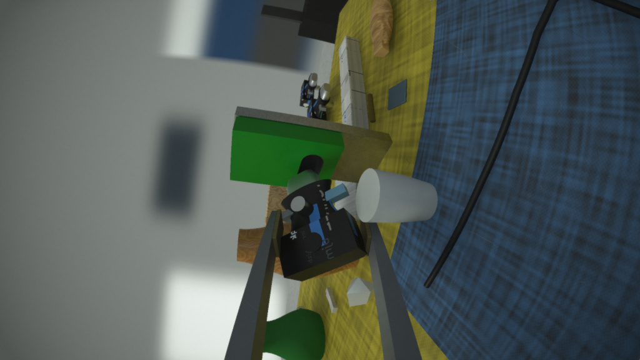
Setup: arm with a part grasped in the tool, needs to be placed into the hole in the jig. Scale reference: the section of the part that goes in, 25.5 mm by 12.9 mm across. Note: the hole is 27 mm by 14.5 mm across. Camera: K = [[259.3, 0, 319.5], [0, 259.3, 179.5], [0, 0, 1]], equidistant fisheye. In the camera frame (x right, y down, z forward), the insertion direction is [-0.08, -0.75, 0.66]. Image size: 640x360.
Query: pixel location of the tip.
(301, 177)
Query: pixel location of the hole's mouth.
(310, 169)
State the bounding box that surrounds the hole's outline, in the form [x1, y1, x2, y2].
[298, 155, 322, 181]
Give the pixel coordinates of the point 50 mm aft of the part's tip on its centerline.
(319, 241)
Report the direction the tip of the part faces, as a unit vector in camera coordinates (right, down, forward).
[-0.26, -0.79, 0.56]
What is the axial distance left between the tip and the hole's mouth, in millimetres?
5.8 mm
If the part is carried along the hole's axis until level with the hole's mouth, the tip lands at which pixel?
(300, 171)
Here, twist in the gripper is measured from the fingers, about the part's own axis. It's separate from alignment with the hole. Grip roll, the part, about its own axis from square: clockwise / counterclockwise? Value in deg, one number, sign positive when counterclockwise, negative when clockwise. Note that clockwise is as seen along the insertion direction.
26
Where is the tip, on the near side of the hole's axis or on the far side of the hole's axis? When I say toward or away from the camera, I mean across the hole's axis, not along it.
far side
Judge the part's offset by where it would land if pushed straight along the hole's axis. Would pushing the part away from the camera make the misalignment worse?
Yes
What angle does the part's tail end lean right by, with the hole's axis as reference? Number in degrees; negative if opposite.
10
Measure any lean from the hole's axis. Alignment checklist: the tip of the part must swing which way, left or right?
right
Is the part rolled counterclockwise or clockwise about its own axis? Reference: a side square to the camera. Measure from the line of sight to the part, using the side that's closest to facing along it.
counterclockwise
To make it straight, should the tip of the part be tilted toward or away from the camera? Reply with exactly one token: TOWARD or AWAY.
AWAY
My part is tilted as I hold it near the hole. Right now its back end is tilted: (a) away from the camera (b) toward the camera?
a
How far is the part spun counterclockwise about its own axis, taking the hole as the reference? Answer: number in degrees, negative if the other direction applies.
-46
